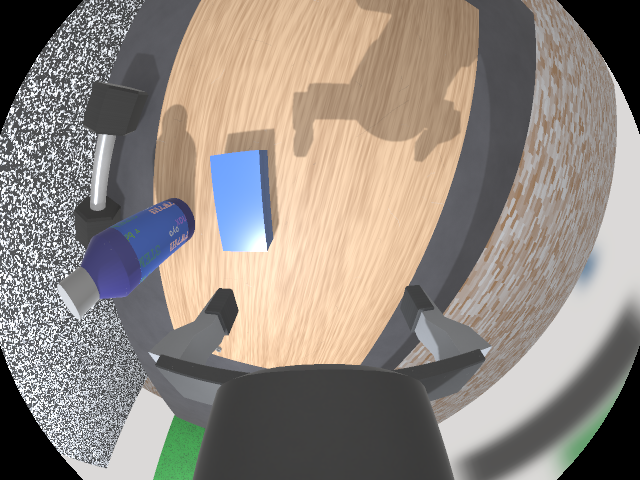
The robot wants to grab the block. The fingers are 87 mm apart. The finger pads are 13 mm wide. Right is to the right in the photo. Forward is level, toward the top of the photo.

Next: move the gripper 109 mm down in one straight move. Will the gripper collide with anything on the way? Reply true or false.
true

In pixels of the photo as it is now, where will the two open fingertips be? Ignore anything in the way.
(273, 227) and (362, 226)

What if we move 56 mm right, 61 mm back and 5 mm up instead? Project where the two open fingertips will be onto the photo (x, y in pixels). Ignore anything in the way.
(337, 372) and (449, 355)

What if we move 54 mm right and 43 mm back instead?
(336, 352) and (454, 335)

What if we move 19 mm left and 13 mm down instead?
(214, 284) and (363, 284)

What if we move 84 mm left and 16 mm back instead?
(140, 305) and (246, 320)
